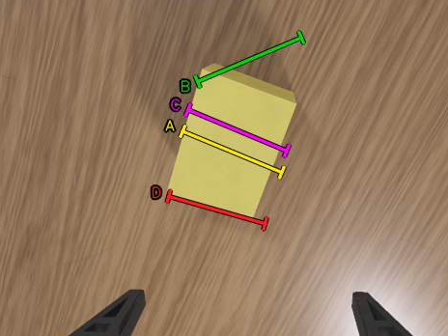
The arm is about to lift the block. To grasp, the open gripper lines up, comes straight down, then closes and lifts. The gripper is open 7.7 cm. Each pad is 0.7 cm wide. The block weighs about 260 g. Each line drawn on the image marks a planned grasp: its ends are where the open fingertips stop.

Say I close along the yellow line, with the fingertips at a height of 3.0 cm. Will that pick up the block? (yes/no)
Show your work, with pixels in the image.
Open fingertips: (182, 131) and (281, 172)
Way in: clear.
The fingers overlap it by 2.2 cm from their tips.
Width at the pads: 6.2 cm
Once gripped, the pads press on it head-on.
Weight: about 260 g
Center of mass: (232, 140), 0.7 cm horizontally from the middle of where it's gripped
The pads can hold that.
Answer: yes
